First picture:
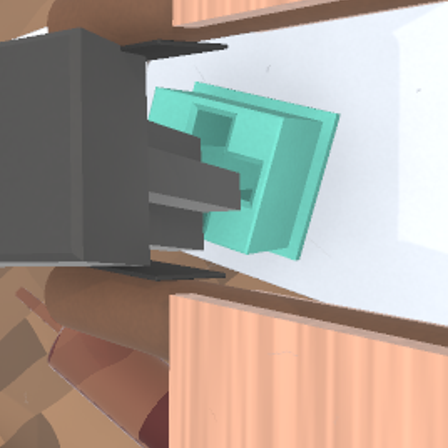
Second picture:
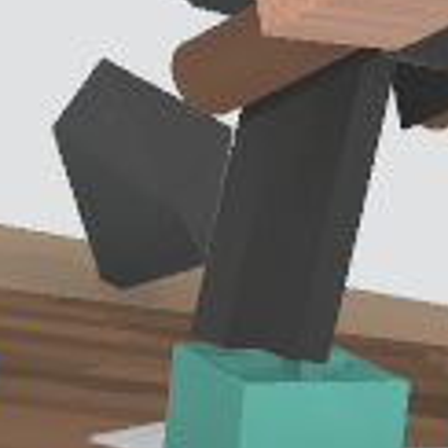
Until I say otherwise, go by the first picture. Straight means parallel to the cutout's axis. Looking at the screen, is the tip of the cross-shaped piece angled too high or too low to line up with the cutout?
Too low

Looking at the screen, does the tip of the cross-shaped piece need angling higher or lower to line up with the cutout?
Higher

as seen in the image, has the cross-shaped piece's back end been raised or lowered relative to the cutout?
it's been raised.

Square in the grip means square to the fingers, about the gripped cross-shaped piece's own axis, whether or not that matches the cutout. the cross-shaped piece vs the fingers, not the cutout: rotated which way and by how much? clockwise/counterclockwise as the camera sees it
counterclockwise, 5°

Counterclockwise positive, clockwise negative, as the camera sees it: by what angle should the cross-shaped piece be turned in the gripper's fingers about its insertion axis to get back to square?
-5°

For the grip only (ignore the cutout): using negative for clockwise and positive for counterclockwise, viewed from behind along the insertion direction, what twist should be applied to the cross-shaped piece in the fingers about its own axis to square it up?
-5°

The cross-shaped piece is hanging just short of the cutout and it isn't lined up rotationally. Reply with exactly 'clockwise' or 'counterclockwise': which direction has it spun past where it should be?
counterclockwise

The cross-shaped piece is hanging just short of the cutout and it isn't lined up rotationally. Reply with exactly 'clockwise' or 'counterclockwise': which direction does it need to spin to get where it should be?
clockwise

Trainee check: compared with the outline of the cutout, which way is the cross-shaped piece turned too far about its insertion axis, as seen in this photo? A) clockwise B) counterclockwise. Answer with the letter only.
B

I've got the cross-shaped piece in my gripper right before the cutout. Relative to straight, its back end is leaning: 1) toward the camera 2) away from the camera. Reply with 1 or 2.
1

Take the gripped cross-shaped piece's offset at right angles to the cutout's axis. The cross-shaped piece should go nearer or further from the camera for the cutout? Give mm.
Nearer, 2 mm.

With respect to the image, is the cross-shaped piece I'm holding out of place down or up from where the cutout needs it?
down

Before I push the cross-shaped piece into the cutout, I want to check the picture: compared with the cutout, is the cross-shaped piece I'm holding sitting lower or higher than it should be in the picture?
lower

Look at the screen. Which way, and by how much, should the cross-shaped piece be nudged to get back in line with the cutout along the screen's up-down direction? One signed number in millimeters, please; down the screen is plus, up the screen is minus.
-5 mm
